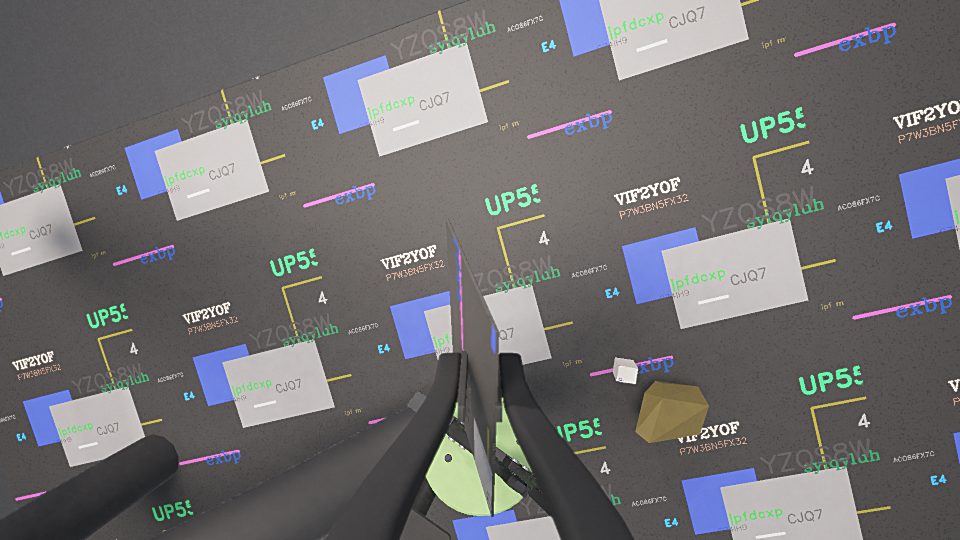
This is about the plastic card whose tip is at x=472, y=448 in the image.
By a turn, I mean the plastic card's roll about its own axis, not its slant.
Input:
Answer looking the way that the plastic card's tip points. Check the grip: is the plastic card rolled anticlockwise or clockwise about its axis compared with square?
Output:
Anticlockwise
